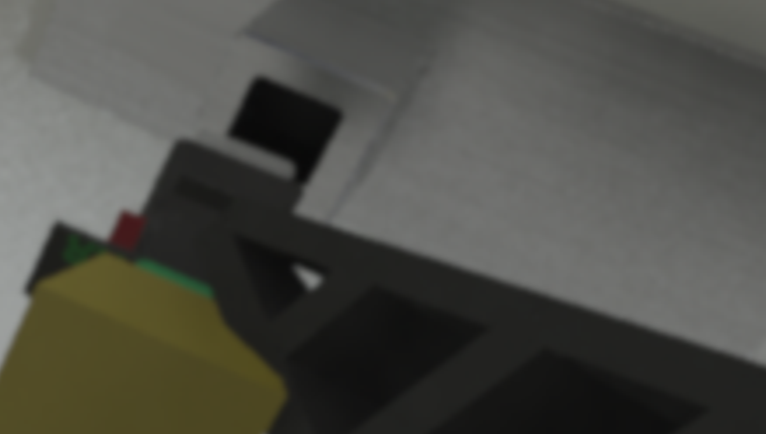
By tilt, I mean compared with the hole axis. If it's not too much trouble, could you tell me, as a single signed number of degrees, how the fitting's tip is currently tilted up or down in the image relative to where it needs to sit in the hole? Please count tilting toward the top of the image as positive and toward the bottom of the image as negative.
-9°
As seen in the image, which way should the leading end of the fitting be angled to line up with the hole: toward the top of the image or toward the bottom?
top
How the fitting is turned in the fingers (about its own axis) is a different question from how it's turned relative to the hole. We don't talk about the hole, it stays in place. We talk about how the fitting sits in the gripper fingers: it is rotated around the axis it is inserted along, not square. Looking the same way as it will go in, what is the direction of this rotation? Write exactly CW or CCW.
CCW
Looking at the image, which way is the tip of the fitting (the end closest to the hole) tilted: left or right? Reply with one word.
left
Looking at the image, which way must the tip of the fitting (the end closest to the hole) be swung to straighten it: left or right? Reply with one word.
right
